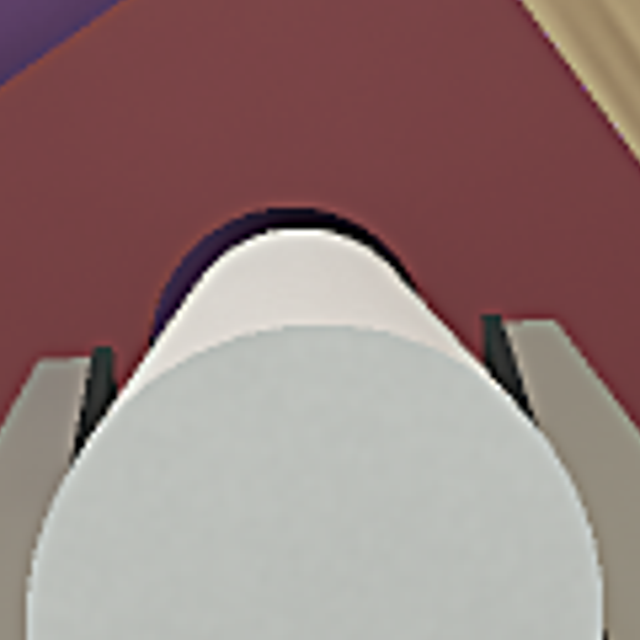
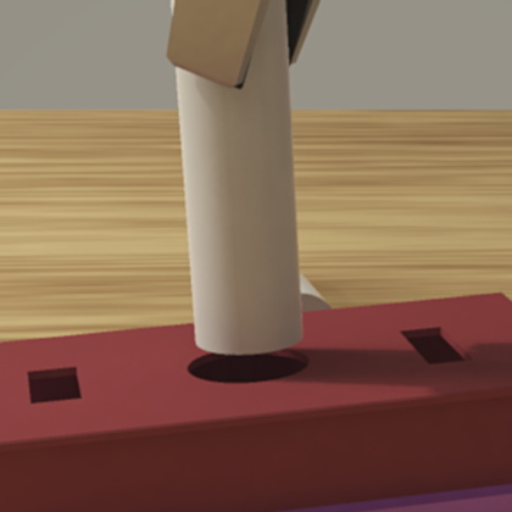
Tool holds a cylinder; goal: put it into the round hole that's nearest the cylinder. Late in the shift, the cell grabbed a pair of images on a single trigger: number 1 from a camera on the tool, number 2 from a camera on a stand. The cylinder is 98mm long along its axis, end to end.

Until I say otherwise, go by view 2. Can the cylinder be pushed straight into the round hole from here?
Yes. It's lined up and straight, so guide it straight in.
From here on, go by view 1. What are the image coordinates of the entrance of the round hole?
(289, 347)
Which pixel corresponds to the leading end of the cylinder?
(299, 355)
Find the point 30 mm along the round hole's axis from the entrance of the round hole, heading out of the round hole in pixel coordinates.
(290, 386)
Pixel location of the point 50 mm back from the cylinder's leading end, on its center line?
(305, 437)
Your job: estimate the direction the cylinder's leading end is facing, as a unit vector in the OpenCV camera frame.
[-0.07, 0.13, 0.99]
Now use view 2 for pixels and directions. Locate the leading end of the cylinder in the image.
(249, 338)
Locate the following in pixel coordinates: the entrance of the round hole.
(248, 364)
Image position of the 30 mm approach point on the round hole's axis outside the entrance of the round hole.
(238, 217)
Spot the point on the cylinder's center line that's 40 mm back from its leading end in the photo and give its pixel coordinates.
(237, 139)
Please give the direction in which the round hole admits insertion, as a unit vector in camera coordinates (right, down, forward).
[0.05, 0.95, 0.30]
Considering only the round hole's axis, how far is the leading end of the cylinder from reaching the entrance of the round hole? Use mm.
5.2 mm
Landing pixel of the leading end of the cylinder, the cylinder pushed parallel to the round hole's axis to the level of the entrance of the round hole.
(251, 363)
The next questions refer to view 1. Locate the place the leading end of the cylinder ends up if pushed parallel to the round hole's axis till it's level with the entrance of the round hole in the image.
(299, 349)
